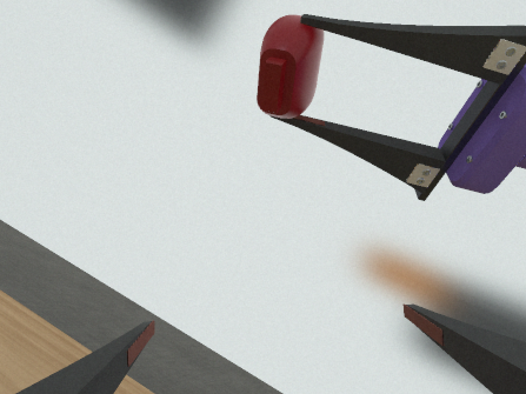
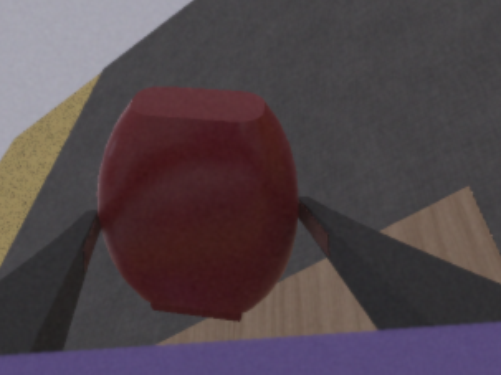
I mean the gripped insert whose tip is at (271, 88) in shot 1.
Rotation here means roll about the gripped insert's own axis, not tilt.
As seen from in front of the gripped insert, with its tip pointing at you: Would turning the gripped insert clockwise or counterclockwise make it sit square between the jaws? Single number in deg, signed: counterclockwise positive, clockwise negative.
-13
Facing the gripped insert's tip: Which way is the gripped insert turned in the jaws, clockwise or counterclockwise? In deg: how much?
13 degrees counterclockwise
